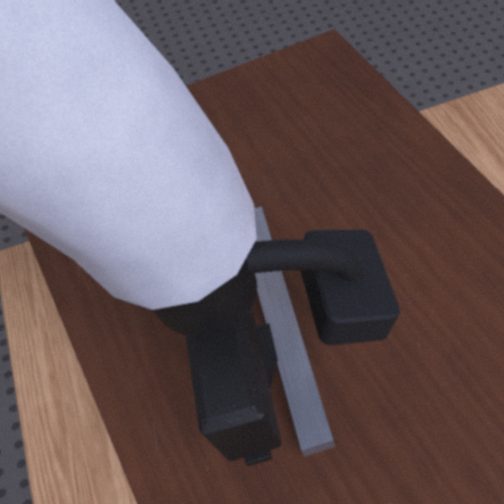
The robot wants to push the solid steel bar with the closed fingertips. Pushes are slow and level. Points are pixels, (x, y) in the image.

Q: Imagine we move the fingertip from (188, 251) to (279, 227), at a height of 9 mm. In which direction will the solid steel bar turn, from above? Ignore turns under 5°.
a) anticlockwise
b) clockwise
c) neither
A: b
